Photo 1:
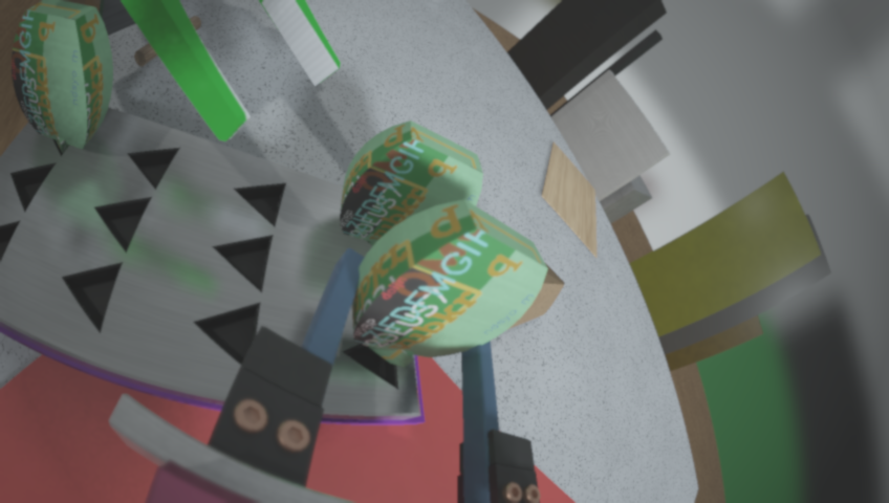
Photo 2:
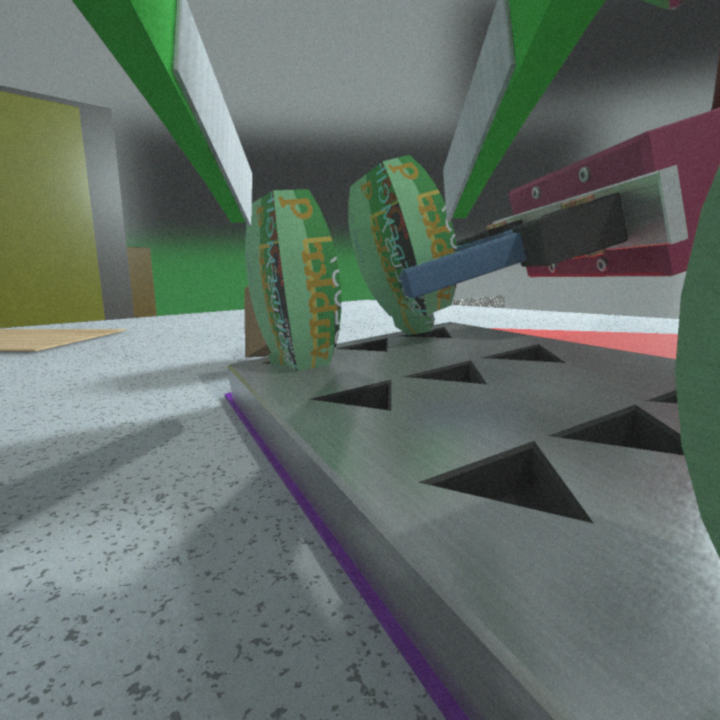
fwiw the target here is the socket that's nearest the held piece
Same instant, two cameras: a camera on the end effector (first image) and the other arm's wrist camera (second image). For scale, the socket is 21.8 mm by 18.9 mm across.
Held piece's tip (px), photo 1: (380, 347)
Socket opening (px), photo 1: (378, 356)
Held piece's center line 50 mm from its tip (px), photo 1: (478, 263)
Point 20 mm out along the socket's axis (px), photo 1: (406, 338)
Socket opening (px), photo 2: (430, 333)
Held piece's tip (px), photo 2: (424, 330)
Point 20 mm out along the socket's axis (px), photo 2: (427, 282)
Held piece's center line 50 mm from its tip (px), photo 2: (387, 203)
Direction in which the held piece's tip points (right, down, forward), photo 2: [0.30, 0.93, 0.20]
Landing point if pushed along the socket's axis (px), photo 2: (424, 334)
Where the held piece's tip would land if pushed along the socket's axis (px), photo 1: (378, 349)
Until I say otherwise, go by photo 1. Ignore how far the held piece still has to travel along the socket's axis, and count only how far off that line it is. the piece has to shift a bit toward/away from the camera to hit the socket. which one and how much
toward, 2 mm
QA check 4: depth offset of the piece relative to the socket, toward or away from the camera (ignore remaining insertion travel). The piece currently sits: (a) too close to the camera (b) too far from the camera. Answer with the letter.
b
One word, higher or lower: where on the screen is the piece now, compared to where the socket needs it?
higher
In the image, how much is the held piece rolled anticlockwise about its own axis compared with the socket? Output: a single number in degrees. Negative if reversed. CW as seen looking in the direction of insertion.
-2
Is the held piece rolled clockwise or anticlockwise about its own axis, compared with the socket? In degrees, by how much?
Clockwise, 2°
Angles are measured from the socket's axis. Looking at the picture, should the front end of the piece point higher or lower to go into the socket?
higher
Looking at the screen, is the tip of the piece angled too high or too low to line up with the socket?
Too low
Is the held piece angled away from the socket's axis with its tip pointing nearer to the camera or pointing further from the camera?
Nearer
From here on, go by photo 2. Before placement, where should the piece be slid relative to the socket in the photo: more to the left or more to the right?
It should be slid more to the right.
